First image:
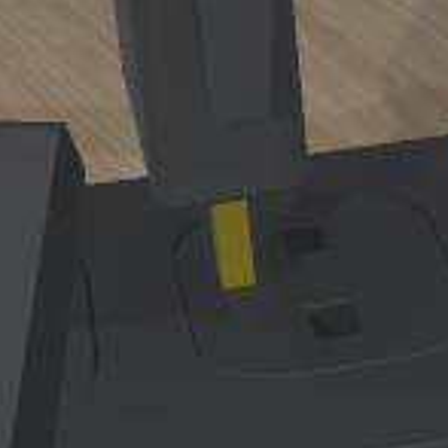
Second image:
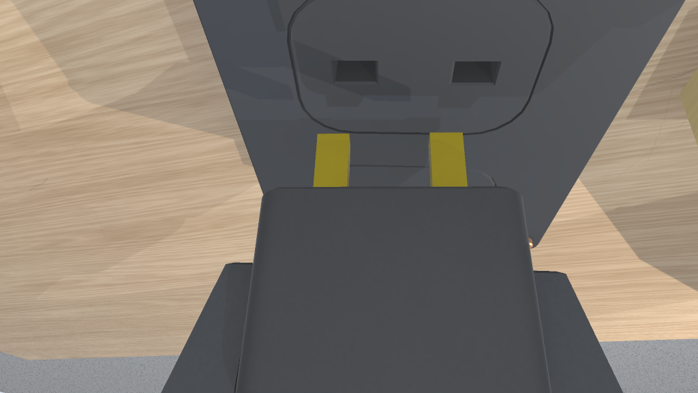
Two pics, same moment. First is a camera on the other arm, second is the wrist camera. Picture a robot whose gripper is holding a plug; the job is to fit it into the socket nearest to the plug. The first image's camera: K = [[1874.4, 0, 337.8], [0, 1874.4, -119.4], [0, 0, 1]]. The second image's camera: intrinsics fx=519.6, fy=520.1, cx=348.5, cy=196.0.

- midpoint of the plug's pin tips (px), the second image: (389, 137)
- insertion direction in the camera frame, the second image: [0.06, -0.86, 0.51]

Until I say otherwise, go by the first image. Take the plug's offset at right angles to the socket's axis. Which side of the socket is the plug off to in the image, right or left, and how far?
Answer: Left, 12.2 mm
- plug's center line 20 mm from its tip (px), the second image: (389, 227)

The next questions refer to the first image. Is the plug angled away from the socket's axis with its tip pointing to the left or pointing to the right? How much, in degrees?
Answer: 1 degree right
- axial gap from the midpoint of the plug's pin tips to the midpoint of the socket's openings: 5.8 mm

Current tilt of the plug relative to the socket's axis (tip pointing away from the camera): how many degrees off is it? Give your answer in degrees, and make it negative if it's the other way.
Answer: 1

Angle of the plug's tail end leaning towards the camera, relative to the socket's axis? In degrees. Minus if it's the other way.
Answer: 1
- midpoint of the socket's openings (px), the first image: (318, 276)
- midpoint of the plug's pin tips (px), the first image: (223, 235)
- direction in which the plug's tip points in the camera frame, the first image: [0.08, 0.94, 0.33]
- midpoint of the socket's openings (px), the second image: (414, 73)

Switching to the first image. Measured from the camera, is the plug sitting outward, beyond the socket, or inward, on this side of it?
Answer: Outward

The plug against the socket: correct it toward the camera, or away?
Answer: toward the camera
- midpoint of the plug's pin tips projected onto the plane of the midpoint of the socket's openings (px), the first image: (226, 274)

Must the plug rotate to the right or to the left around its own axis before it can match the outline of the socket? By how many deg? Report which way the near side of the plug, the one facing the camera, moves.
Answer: 1 degree left
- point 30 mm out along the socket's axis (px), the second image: (415, 215)
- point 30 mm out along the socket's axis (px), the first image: (303, 71)
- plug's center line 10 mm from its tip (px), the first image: (215, 169)
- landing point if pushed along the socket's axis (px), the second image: (389, 114)

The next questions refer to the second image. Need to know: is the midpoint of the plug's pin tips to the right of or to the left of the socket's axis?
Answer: left

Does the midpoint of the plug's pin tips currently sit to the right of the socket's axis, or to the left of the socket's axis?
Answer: left
